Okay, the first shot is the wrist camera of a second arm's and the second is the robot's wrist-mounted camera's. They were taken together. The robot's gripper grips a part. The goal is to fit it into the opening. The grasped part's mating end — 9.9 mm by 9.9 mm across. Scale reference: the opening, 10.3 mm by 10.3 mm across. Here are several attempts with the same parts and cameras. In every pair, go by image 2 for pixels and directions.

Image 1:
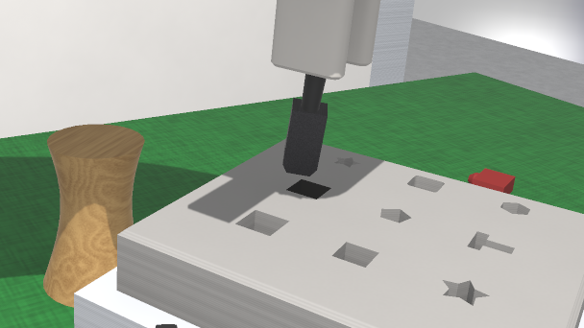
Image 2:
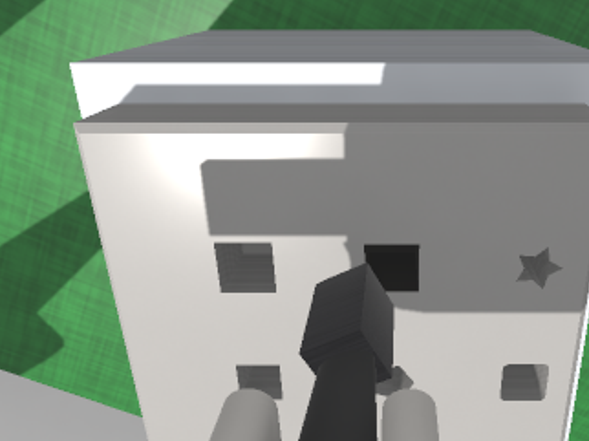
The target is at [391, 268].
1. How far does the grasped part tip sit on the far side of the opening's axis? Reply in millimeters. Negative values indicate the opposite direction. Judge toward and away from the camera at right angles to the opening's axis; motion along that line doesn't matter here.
-0.7

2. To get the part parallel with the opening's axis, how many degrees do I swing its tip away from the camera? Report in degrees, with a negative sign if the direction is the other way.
6

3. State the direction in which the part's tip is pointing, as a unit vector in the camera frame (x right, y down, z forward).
[0.02, -0.48, 0.88]

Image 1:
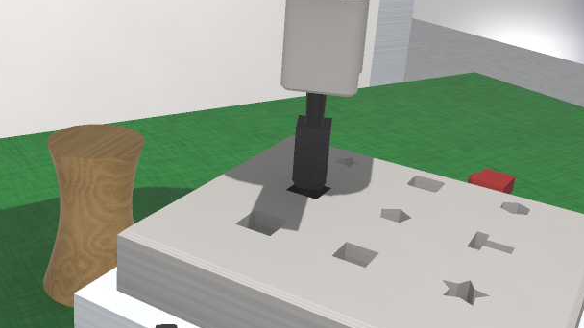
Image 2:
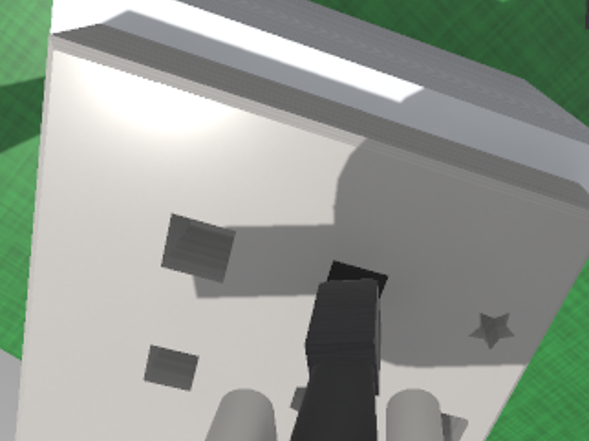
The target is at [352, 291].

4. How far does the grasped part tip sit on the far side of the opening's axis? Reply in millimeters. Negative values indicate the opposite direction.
0.0

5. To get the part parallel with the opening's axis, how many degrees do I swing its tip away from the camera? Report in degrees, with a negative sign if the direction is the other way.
-1

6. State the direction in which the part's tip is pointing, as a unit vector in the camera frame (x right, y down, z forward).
[0.00, -0.41, 0.91]

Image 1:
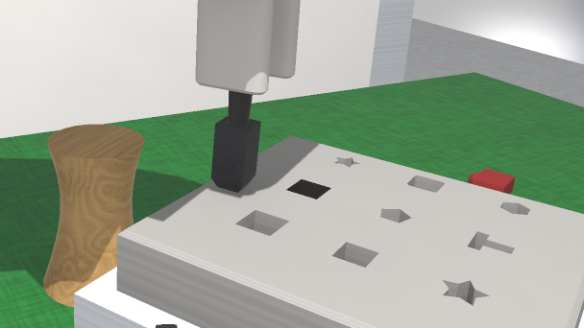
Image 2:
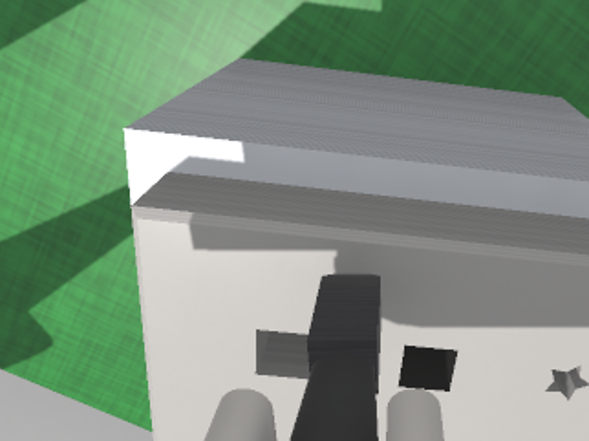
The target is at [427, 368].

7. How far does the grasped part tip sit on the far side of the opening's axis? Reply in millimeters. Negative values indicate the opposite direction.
-18.9

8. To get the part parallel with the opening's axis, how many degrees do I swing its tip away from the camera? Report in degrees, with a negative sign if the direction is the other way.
1

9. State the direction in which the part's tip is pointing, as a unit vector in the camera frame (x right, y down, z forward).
[0.01, -0.45, 0.89]

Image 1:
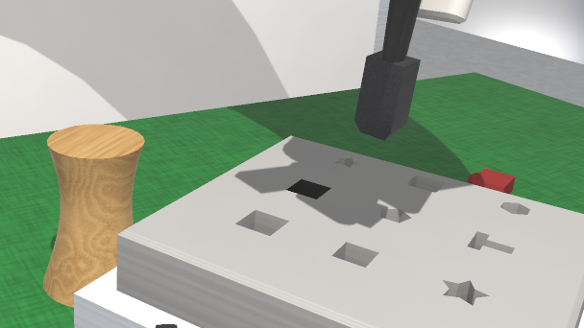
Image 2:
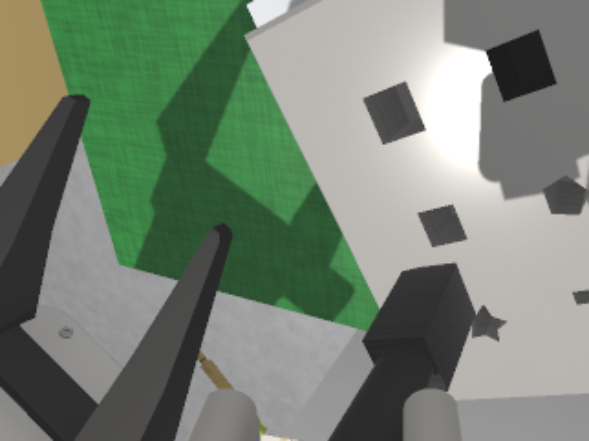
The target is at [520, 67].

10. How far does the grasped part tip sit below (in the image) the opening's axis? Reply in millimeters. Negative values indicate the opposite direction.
29.9

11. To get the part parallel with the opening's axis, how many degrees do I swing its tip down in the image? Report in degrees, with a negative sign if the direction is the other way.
4

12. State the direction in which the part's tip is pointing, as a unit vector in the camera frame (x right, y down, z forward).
[0.35, -0.51, 0.78]

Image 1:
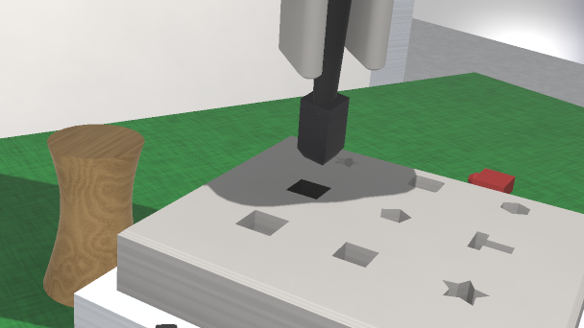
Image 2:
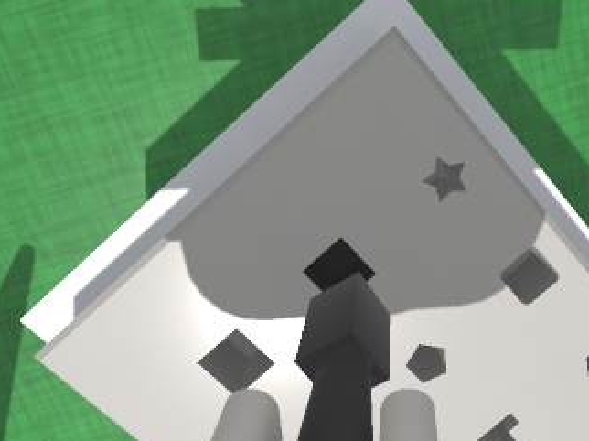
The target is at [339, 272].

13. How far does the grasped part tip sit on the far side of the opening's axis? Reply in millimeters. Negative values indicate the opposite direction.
0.9

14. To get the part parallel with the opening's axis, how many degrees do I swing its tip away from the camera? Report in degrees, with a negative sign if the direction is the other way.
11

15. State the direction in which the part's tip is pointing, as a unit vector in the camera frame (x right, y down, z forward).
[0.00, -0.41, 0.91]

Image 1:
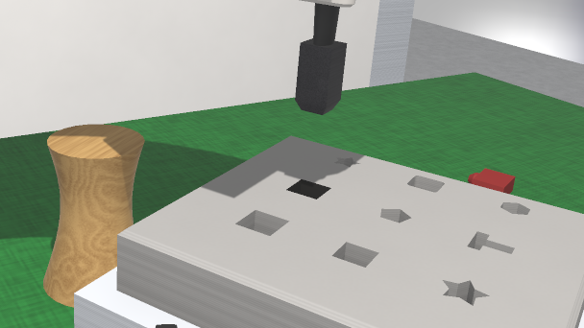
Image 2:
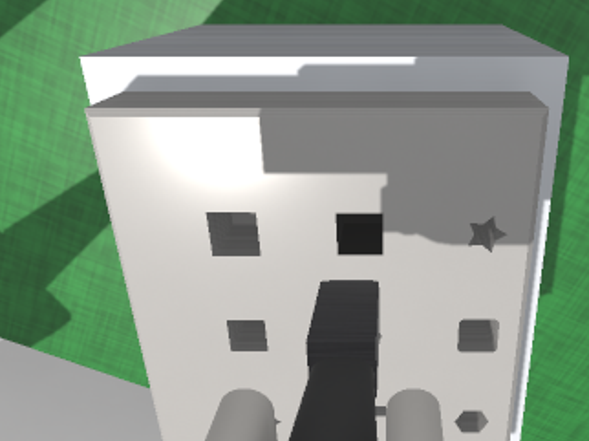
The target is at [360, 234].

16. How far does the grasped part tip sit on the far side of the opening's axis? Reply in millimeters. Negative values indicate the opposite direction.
0.0

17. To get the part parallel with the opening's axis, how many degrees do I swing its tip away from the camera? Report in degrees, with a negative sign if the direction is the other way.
0

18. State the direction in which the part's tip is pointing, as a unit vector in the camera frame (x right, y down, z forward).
[0.00, -0.41, 0.91]
